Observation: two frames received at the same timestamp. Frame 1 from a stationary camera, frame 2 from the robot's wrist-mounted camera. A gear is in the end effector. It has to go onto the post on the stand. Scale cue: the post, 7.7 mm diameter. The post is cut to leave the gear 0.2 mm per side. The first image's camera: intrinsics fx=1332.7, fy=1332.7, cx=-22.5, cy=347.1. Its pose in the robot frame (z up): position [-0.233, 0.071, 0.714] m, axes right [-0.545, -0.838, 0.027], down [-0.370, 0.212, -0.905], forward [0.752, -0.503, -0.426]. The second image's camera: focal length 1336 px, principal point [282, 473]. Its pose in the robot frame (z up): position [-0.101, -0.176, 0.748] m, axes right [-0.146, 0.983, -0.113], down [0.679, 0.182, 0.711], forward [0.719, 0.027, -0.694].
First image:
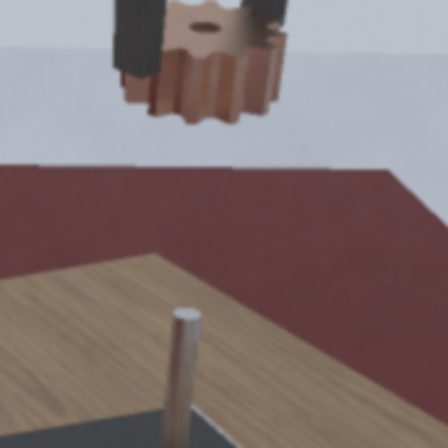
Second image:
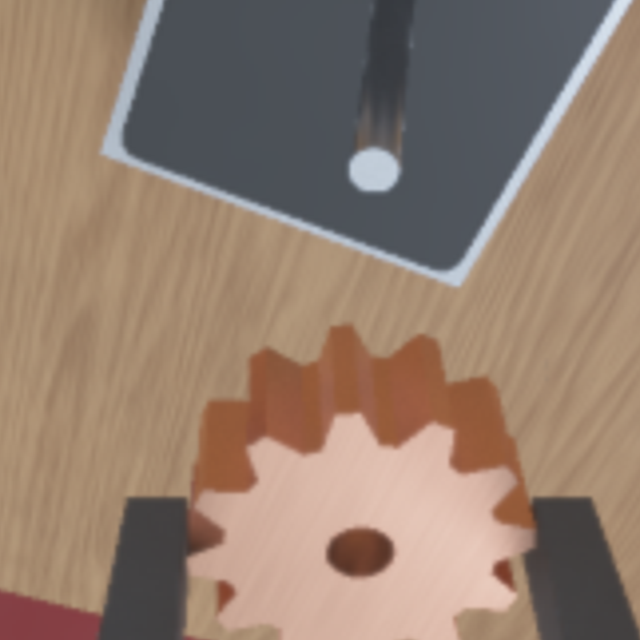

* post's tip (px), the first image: [187, 313]
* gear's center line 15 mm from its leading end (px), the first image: [204, 36]
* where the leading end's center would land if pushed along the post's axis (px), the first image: [176, 312]
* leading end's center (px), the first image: [198, 92]
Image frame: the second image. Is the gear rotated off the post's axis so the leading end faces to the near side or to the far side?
far side
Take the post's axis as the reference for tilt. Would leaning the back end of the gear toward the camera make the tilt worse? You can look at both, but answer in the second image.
Yes
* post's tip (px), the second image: [374, 170]
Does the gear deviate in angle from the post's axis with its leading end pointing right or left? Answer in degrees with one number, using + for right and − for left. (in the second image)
-6.5
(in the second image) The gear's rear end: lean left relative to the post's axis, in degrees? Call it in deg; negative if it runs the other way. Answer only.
-6.5
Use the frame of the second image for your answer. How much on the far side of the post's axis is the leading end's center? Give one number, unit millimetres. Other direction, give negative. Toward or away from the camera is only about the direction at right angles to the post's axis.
2.4
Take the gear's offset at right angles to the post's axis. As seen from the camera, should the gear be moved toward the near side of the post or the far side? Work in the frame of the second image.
near
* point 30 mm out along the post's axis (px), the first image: [197, 210]
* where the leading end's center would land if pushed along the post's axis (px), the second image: [382, 184]
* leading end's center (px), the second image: [353, 458]
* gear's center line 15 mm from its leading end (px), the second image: [359, 539]
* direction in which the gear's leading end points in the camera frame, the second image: [-0.01, -0.64, 0.77]
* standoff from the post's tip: 61.8 mm
